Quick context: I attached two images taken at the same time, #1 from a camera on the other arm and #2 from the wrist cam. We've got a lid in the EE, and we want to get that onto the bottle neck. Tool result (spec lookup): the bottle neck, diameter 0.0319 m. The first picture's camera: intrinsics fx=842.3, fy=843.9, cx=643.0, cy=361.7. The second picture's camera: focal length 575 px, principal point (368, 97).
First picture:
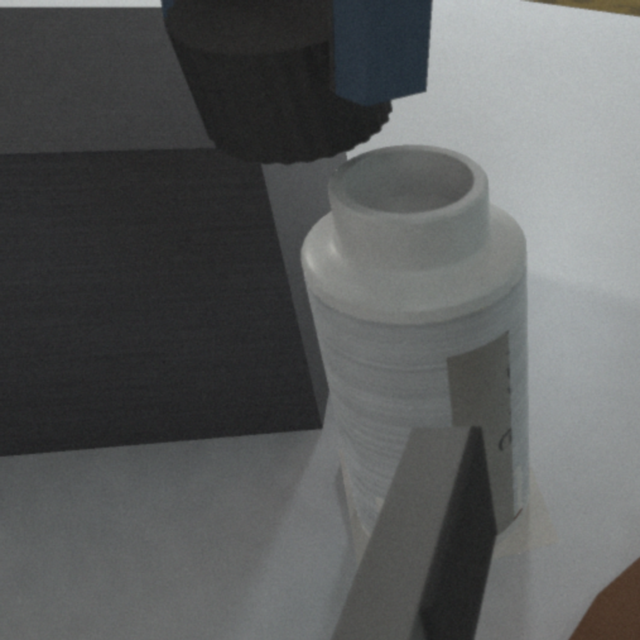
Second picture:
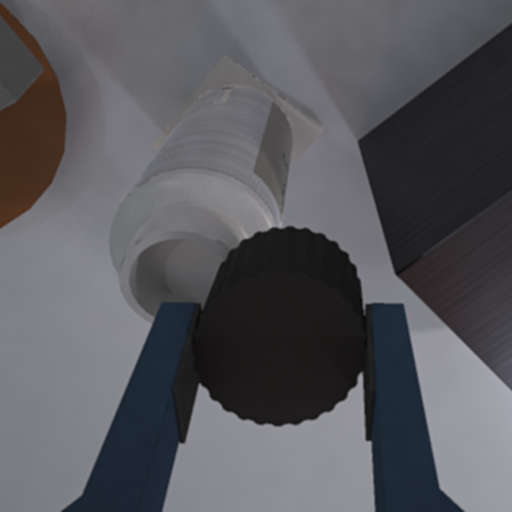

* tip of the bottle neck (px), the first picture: (409, 179)
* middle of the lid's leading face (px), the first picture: (301, 113)
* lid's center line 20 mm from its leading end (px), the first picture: (274, 20)
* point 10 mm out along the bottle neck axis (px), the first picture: (404, 134)
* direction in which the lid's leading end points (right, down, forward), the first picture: [-0.03, 0.68, 0.73]
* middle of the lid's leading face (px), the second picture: (288, 294)
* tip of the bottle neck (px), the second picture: (181, 282)
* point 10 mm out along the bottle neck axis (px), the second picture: (171, 308)
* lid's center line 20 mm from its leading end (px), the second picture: (281, 343)
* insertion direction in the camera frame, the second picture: [-0.07, -0.31, 0.95]
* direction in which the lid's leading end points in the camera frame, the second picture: [-0.06, -0.20, 0.98]
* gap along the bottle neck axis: 6 mm
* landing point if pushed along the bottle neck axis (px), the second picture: (289, 280)
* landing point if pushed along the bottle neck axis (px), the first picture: (306, 140)

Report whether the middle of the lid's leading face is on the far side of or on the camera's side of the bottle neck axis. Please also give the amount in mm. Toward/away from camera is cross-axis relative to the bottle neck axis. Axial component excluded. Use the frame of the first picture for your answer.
far side, 20 mm

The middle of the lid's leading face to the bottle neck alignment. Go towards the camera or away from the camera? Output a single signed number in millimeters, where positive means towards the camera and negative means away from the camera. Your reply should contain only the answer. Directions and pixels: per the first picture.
+20

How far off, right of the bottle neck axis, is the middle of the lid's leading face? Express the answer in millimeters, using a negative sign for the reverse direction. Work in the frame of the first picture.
-19

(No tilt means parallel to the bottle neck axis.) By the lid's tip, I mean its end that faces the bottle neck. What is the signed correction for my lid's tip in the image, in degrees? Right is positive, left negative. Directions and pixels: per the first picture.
-5°

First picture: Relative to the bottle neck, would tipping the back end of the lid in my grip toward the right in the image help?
Yes

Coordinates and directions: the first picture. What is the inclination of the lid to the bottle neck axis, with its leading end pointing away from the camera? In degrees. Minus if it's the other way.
+5

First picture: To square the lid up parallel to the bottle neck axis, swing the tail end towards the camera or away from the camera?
away

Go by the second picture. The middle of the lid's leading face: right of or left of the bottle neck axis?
right

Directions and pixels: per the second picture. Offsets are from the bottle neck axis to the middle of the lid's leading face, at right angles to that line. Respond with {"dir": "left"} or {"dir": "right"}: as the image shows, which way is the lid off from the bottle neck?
{"dir": "right"}

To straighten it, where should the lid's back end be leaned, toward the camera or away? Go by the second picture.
It should be leaned away from the camera.

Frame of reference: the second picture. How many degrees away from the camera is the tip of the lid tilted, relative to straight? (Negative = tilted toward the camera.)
6°
